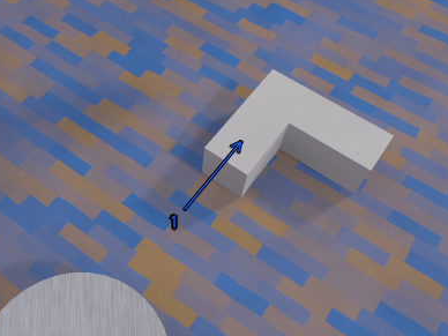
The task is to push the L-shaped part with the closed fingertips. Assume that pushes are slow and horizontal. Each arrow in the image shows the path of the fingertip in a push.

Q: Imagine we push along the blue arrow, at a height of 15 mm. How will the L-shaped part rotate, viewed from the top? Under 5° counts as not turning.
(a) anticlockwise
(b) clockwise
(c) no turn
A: b
